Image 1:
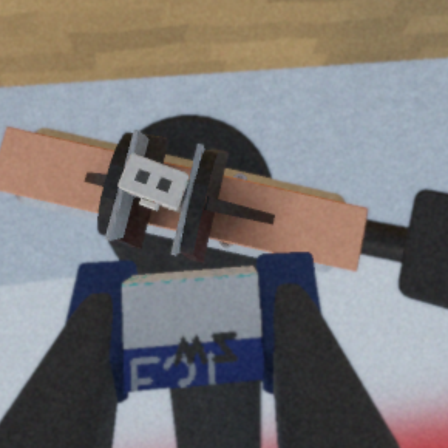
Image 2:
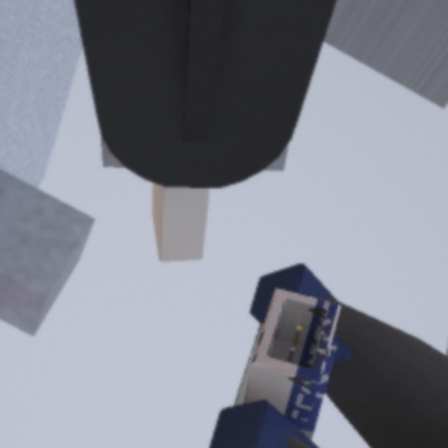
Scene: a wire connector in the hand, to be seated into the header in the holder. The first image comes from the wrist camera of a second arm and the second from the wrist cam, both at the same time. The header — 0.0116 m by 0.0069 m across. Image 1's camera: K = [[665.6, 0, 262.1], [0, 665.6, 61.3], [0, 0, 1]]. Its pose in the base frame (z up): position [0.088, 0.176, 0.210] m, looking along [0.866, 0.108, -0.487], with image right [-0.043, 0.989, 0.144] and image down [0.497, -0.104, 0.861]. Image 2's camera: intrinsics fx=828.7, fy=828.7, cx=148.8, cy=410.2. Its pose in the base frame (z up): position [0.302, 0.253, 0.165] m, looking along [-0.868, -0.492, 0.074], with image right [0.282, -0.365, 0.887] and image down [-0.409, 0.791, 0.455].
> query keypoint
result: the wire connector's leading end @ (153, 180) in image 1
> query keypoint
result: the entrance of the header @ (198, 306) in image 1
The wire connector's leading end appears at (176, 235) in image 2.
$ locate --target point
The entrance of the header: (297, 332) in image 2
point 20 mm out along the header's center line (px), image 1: (201, 293)
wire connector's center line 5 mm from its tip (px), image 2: (178, 210)
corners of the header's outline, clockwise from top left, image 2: (284, 297), (328, 309), (311, 368), (265, 356)
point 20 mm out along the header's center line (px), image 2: (321, 241)
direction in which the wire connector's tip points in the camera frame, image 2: [-0.02, 0.55, 0.84]
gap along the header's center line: 0.6 cm
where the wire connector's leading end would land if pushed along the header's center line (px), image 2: (175, 262)
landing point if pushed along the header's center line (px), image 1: (149, 178)
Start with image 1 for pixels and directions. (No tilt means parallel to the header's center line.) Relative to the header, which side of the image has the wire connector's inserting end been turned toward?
Right
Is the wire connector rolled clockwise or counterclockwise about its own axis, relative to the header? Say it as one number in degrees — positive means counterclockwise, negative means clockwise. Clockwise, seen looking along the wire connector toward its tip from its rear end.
24
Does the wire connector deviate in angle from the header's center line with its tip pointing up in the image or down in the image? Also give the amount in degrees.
0°
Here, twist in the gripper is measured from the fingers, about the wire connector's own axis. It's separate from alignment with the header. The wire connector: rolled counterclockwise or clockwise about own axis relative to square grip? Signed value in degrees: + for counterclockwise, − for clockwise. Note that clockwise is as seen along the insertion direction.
7
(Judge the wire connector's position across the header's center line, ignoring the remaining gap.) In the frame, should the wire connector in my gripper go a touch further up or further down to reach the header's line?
down
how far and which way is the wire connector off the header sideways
9 mm left
